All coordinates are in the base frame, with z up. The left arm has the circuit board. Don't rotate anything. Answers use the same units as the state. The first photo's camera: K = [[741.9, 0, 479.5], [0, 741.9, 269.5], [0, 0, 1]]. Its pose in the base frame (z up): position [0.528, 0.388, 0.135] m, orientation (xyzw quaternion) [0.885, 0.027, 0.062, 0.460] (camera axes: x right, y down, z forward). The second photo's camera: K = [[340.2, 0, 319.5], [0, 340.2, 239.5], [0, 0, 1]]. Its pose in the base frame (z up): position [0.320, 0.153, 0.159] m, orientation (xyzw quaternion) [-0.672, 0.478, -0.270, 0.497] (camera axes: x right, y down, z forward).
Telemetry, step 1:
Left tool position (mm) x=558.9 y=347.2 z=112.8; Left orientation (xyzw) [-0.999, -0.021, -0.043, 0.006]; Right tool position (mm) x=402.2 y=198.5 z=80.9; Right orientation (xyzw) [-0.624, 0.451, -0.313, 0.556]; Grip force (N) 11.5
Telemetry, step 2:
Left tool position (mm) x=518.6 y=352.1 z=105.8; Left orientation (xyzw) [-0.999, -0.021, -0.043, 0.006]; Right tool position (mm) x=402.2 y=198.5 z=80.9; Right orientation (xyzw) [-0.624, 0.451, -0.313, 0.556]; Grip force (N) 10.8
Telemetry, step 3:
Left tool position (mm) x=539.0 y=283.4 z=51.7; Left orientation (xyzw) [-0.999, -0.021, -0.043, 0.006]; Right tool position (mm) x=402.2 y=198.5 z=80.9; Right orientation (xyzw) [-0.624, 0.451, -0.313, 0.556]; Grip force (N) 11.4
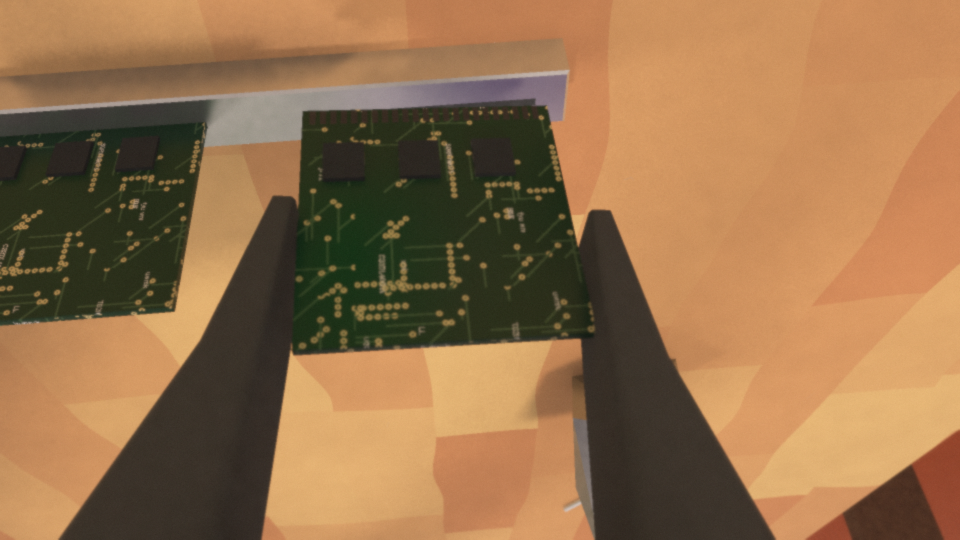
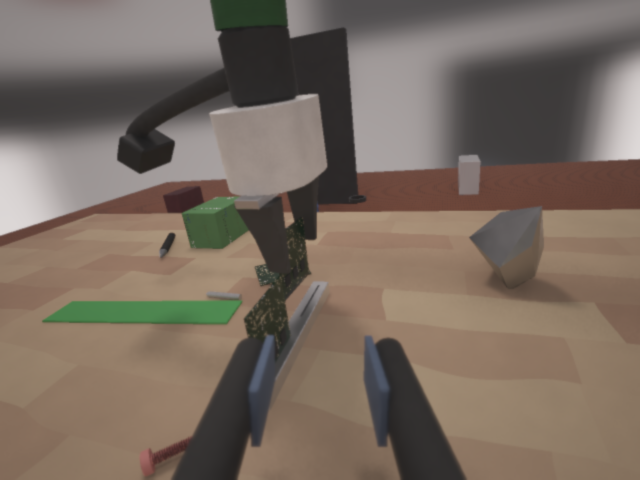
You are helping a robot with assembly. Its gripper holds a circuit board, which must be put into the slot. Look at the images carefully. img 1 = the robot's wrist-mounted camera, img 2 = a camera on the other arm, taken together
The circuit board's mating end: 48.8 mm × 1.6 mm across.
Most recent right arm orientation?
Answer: [-0.624, 0.451, -0.313, 0.556]

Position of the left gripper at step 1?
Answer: x=558.9 y=347.2 z=112.8

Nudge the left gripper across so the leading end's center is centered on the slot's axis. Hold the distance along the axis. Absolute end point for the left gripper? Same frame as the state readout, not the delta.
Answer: x=539.6 y=273.0 z=51.7
